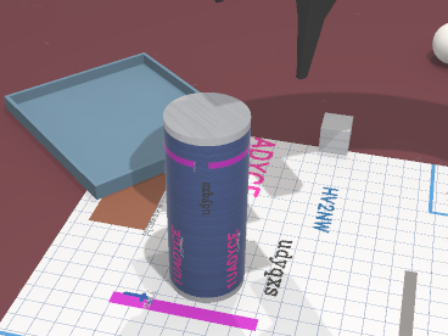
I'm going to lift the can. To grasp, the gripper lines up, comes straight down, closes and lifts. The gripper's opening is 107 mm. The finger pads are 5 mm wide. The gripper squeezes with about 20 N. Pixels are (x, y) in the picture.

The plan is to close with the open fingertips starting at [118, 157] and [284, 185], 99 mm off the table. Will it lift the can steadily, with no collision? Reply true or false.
true
